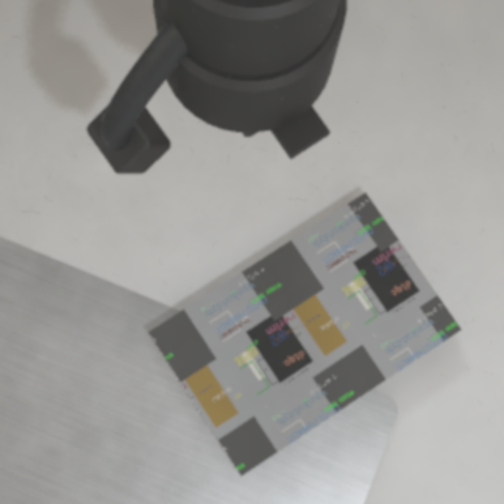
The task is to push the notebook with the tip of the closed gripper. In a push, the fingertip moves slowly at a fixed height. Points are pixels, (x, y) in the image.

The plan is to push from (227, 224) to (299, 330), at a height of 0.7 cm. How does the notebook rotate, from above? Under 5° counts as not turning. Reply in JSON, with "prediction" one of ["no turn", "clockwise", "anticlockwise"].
{"prediction": "no turn"}

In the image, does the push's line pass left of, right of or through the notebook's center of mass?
Through it

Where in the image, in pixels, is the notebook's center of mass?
(304, 332)

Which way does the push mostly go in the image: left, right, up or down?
down
